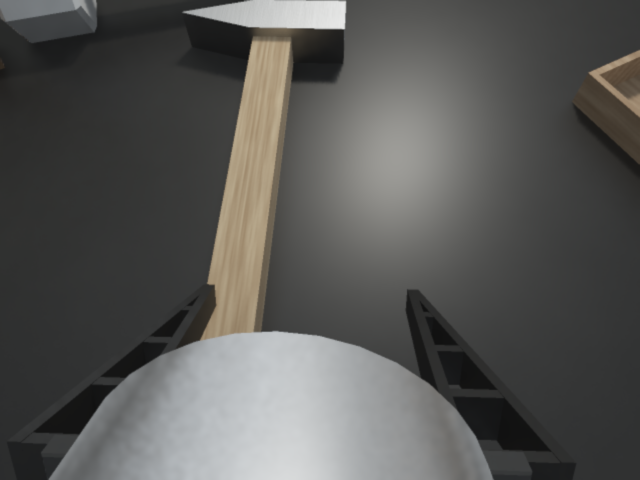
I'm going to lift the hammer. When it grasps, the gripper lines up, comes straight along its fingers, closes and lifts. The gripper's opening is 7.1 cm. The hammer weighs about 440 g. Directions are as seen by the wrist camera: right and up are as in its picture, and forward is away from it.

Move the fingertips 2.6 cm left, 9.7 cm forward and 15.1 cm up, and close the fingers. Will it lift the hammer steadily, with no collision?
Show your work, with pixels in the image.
Open fingertips: (206, 10) and (330, 11)
Their height above the table: 3.5 cm
Way in: clear.
Between the pads: nothing. They close 1.0 cm short of it.
Answer: No.
